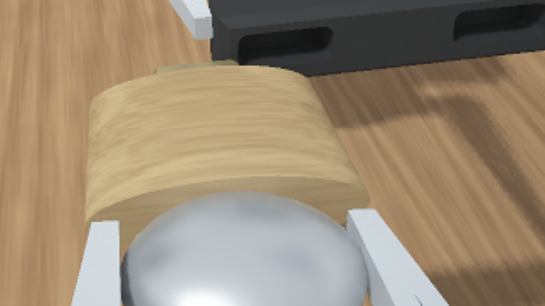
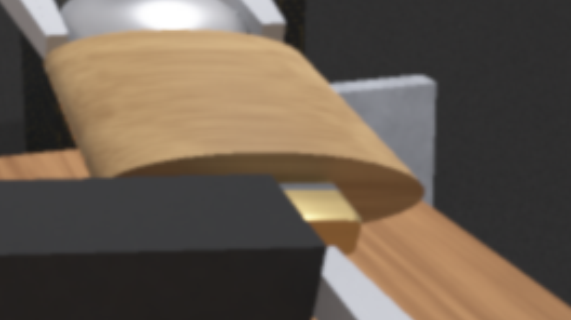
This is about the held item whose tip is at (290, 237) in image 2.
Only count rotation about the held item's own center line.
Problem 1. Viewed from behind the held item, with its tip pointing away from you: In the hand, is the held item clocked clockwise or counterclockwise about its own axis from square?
counterclockwise
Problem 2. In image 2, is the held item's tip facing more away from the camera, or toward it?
toward
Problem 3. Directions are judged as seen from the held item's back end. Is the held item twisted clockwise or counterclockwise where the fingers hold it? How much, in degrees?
4 deg counterclockwise
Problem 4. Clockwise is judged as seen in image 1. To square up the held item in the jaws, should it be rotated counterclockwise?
no
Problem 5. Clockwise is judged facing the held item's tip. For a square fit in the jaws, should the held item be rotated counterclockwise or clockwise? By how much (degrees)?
4 deg counterclockwise
